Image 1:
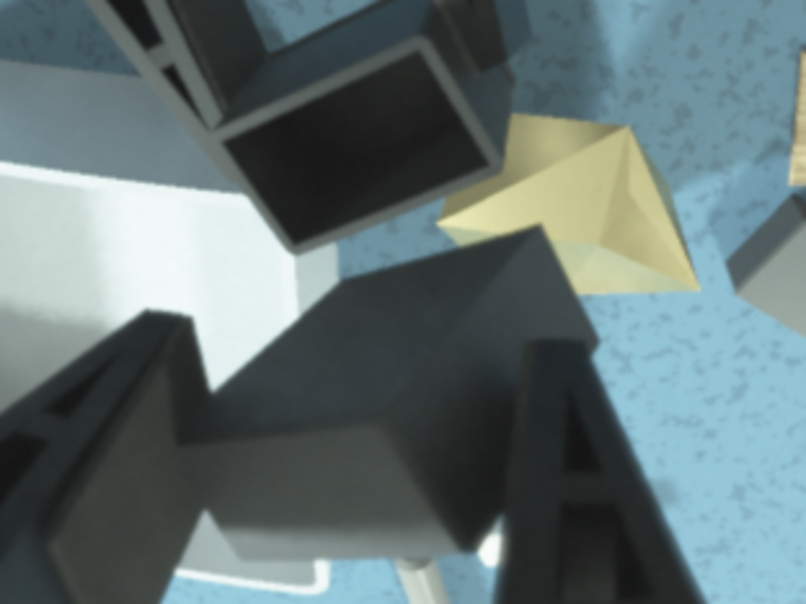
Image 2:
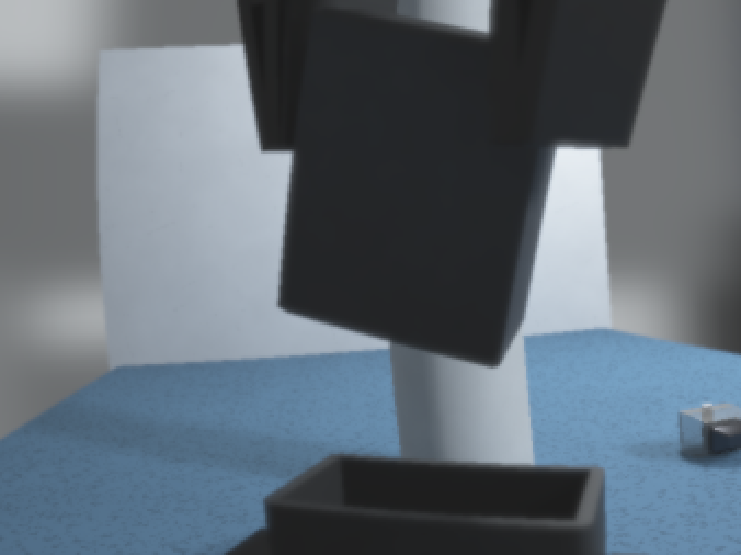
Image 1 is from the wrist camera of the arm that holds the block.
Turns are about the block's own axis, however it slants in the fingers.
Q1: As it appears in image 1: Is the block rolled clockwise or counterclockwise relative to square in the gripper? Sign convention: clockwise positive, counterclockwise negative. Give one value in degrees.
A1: -25
